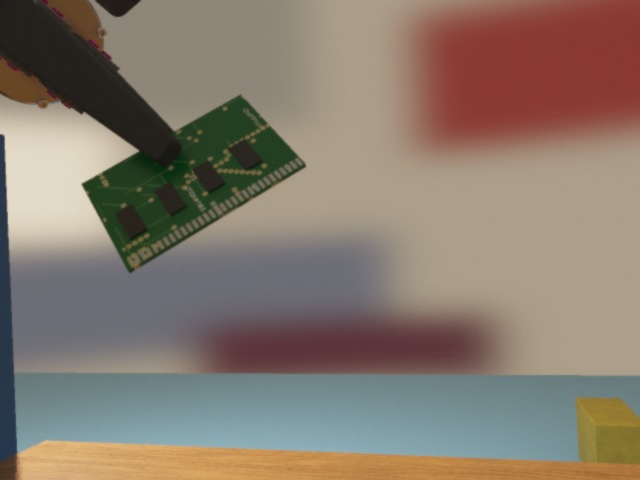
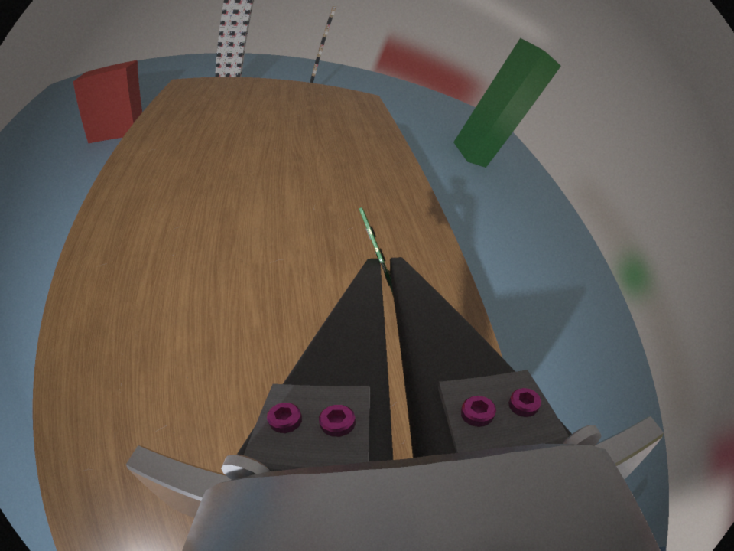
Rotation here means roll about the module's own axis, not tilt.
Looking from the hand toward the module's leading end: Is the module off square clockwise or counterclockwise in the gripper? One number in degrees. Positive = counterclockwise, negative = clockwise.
19.0
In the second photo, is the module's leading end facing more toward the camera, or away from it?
Away
